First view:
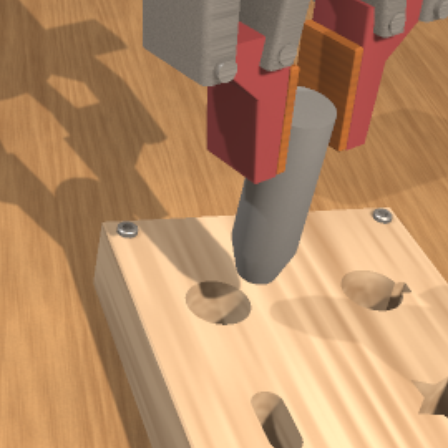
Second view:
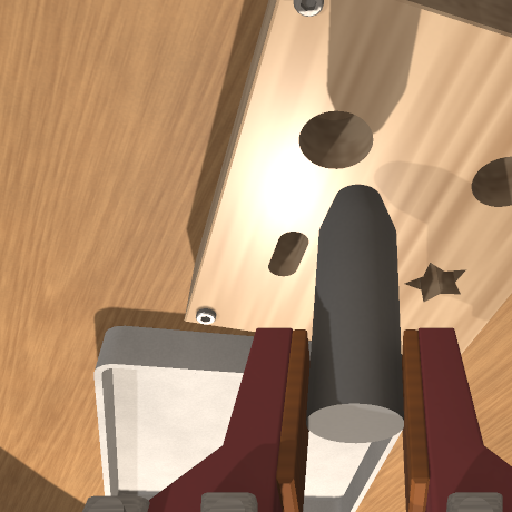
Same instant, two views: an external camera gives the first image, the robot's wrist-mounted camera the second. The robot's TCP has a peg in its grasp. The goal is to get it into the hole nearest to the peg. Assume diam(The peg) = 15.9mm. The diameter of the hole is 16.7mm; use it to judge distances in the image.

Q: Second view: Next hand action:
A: Tilt the peg's rear end 3° to the right and 4° toward the viewer, pivoting on its leading end. Shift the peg 4.1 mm to the left and 6.0 mm toward the viewer. Then push it straight in.
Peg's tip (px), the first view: (256, 270)
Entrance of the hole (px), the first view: (218, 302)
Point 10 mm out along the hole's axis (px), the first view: (225, 271)
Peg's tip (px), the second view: (358, 200)
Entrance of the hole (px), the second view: (336, 141)
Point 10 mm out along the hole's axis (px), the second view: (337, 170)
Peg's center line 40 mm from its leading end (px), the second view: (355, 375)
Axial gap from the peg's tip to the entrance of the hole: 13.1 mm
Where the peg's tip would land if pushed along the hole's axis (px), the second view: (355, 160)
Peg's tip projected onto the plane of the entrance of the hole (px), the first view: (246, 311)

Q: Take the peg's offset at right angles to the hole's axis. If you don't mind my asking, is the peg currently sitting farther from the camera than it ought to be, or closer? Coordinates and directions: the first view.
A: closer

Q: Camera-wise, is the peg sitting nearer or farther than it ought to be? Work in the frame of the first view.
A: nearer

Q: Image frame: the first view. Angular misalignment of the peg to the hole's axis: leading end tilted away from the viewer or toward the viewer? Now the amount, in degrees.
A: Away, 5°

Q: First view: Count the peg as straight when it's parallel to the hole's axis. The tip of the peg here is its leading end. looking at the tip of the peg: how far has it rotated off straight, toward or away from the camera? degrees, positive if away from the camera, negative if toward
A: +5°
